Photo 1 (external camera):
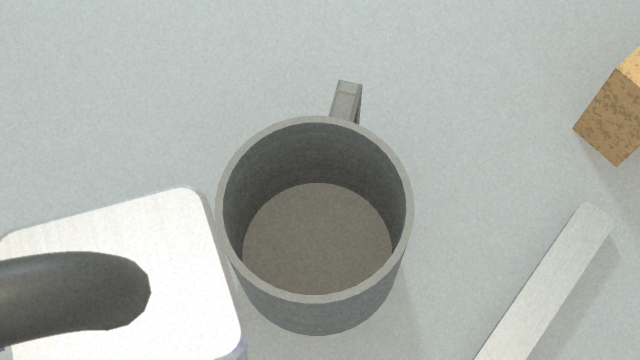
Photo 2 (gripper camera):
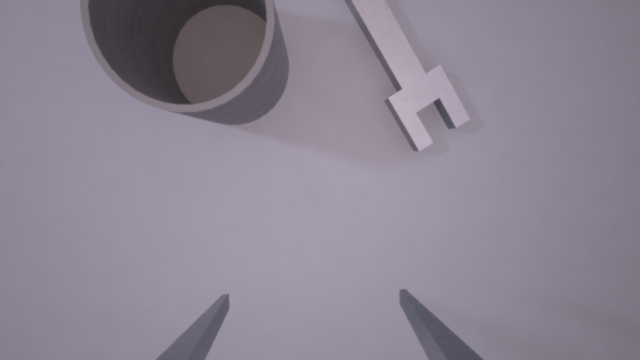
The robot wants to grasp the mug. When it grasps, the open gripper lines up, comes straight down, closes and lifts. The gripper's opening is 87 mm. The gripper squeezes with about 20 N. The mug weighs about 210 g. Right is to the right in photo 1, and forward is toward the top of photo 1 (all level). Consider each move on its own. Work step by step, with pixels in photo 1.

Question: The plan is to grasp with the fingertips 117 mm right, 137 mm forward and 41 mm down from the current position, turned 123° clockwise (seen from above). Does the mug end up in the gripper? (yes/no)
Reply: Open fingertips: [249, 150] and [420, 184]
Their height above the table: 39 mm
Way in: clear.
The fingers overlap it by 38 mm from their tips.
Width at the pads: 60 mm
Once gripped, the pads press on it head-on.
Weight: about 210 g
Center of mass: [319, 225], 30 mm horizontally from the middle of where it's gripped
The pads can hold that.
Answer: yes

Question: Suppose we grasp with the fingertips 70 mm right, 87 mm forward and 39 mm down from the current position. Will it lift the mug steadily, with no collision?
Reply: Open fingertips: [209, 182] and [265, 350]
Their height above the table: 41 mm
Way in: clear.
The fingers overlap it by 36 mm from their tips.
They meet a corner or a slope.
That's too steep for friction to hold.
Answer: No

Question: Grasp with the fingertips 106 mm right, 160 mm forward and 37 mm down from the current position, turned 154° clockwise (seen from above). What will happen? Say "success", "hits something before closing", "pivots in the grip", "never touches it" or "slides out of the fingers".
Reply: Open fingertips: [253, 70] and [375, 176]
Their height above the table: 43 mm
Way in: a finger hits the mug at [384, 143].
Answer: hits something before closing

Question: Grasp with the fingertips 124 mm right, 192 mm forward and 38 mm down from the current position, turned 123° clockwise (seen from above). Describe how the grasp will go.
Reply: Open fingertips: [267, 53] and [429, 83]
Their height above the table: 42 mm
Way in: clear.
Between the pads: nothing. They close 15 mm to the side of it.
Answer: The fingers miss it, and close on air.
